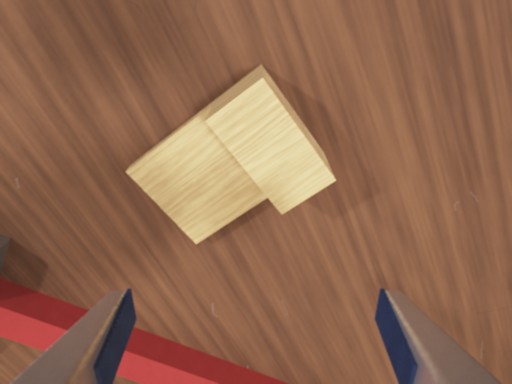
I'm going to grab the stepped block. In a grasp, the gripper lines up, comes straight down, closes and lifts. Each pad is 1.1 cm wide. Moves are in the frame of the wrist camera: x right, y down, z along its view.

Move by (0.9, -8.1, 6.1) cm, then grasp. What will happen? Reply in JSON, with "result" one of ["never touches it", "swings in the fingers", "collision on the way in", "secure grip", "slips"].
{"result": "slips"}

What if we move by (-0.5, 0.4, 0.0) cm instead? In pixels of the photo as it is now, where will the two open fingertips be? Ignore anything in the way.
(116, 319) and (359, 319)
